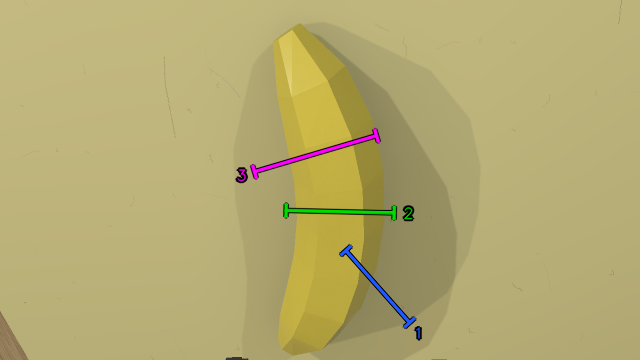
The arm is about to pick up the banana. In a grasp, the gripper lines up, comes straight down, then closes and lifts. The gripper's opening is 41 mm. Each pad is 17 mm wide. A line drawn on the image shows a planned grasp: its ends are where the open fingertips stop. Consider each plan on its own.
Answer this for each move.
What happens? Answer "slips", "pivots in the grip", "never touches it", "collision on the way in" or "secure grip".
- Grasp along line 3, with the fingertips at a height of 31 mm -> never touches it
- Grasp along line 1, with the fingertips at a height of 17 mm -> collision on the way in
